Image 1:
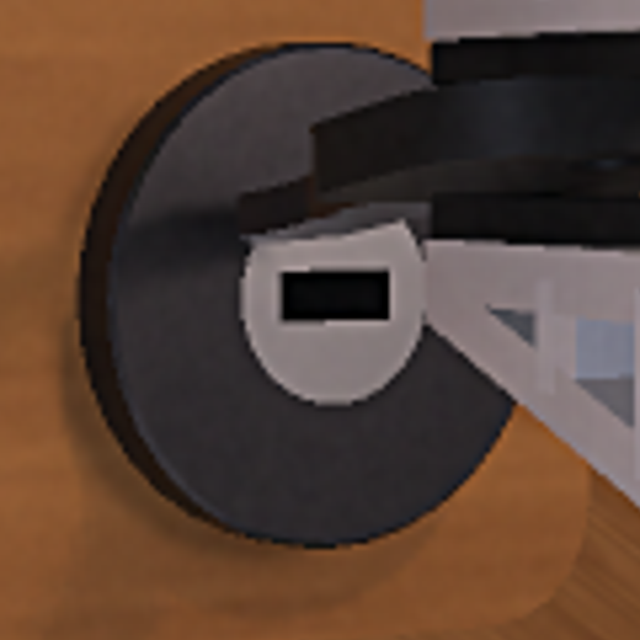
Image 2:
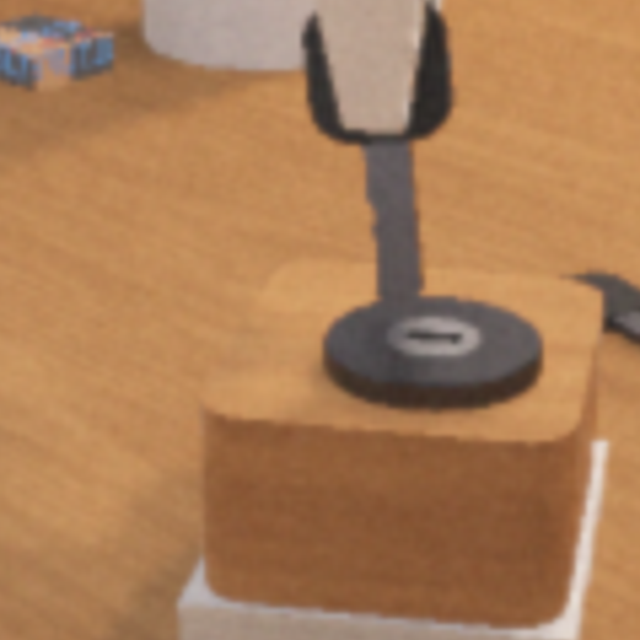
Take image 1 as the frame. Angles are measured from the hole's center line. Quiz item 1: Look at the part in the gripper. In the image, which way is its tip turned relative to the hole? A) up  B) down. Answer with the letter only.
B

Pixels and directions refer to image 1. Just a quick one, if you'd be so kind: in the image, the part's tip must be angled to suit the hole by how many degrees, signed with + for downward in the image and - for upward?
-7°

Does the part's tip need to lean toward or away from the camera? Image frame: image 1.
It needs to lean toward the camera.

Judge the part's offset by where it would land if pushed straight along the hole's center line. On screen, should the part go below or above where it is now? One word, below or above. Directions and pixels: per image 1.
below

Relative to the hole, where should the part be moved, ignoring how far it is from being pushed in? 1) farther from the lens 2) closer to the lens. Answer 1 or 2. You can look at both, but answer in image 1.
1

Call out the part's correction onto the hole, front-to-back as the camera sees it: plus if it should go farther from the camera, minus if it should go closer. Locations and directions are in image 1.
+6.1 mm

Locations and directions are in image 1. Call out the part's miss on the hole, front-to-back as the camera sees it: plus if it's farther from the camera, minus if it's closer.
-6.1 mm
